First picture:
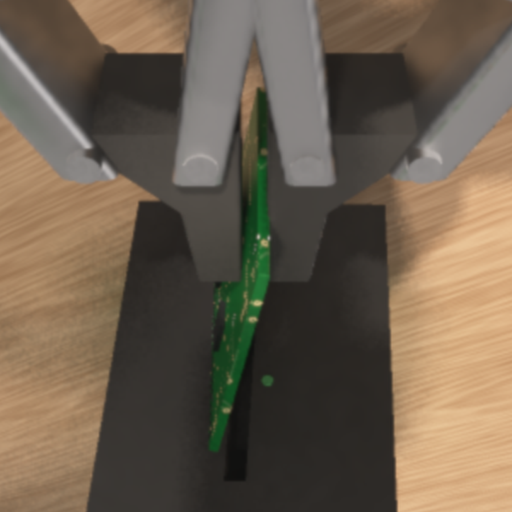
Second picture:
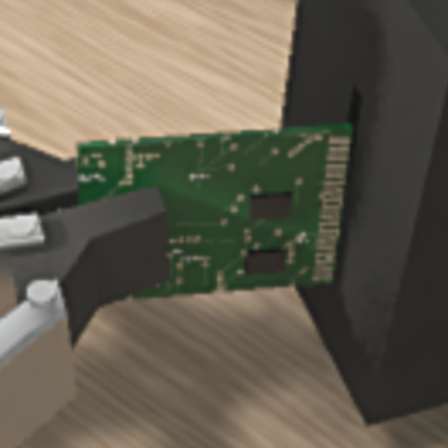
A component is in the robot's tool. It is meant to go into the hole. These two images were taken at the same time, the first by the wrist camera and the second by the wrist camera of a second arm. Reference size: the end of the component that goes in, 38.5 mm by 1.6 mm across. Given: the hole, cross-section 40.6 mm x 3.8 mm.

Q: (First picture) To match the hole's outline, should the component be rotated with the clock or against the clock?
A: with
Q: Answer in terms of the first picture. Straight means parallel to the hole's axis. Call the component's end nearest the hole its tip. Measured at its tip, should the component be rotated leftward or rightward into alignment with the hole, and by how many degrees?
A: Rightward, 12°
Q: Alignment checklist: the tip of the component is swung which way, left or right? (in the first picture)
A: left
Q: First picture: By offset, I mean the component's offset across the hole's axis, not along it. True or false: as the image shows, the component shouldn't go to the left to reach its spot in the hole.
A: True
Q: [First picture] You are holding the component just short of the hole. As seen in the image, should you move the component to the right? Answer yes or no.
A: Yes
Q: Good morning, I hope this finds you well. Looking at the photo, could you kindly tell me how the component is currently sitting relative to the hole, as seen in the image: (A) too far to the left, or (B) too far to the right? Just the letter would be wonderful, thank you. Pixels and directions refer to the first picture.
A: A
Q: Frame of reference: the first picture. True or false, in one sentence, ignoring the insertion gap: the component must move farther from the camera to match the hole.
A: False, it must not move farther from the camera.
